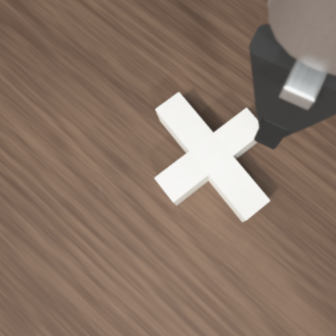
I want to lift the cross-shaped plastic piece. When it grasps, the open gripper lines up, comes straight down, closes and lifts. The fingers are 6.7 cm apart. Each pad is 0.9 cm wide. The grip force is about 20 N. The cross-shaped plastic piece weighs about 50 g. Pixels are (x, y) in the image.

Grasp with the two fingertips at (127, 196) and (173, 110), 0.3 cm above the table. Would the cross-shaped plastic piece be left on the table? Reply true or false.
true
